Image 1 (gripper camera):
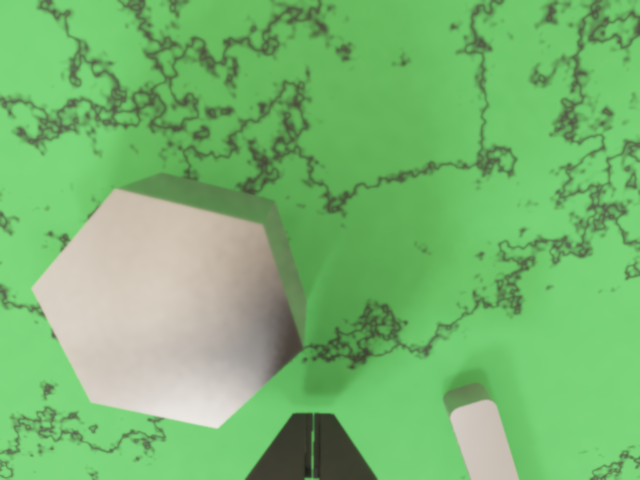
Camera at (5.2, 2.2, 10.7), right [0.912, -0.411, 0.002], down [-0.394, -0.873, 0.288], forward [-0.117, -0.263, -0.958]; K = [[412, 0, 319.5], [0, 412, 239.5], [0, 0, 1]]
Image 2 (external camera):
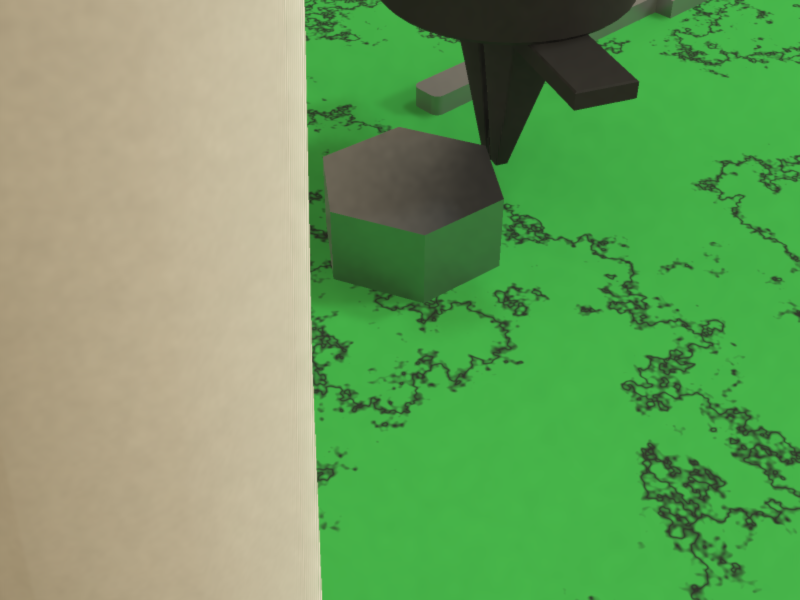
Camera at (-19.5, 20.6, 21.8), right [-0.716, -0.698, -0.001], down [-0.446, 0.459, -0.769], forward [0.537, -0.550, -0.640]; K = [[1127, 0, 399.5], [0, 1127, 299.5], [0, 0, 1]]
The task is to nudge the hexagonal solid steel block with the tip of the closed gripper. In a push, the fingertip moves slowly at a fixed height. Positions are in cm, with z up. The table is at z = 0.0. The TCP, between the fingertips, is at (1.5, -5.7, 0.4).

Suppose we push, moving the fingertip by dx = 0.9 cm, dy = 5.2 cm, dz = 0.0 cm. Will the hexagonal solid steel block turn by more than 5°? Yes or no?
Yes

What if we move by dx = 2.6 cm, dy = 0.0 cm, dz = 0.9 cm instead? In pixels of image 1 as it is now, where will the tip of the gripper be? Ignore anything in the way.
(397, 407)

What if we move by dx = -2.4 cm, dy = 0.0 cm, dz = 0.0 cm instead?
(242, 444)
